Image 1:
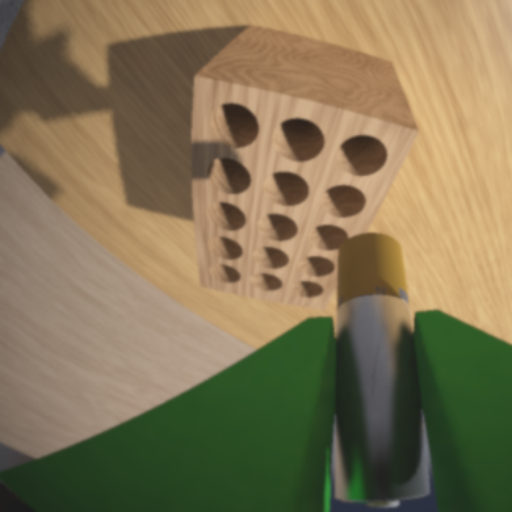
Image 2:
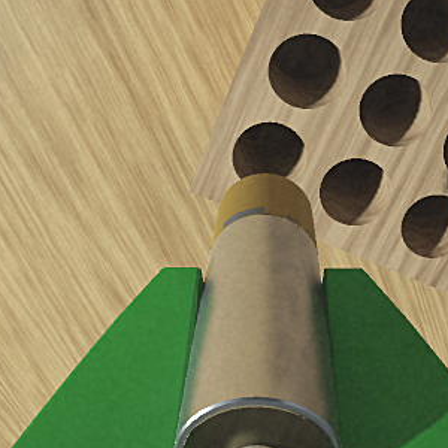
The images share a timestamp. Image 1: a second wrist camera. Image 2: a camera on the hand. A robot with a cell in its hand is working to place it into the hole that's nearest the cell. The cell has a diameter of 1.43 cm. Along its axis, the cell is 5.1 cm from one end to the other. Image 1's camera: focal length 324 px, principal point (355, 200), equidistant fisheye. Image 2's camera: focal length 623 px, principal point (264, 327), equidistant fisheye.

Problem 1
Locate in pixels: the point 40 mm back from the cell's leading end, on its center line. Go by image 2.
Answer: (259, 387)

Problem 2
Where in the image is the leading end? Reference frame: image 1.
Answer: (369, 252)

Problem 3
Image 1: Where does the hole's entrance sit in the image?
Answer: (362, 156)

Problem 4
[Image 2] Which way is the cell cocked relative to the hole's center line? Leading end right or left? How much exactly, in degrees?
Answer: Left, 1°

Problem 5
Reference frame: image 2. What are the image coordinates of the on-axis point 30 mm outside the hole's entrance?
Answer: (265, 215)

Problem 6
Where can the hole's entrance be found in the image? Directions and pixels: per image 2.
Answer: (269, 157)

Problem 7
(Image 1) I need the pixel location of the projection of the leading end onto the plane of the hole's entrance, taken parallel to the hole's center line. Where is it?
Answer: (362, 160)

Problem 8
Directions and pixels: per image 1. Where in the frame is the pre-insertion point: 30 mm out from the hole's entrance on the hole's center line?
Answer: (368, 232)

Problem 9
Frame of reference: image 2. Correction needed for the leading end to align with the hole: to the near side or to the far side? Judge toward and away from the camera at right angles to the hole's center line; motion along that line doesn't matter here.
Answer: Far side

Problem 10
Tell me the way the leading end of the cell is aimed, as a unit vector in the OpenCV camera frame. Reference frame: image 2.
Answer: [0.01, -0.56, 0.83]

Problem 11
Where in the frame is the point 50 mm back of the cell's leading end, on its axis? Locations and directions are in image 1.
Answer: (382, 498)

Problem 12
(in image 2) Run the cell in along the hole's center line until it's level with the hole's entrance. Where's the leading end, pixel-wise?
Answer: (269, 150)

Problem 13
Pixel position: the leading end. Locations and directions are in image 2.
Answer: (265, 216)

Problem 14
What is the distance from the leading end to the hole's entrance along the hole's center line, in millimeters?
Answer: 34.5 mm

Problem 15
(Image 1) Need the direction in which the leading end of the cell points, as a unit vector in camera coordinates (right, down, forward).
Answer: [-0.02, -0.67, 0.74]
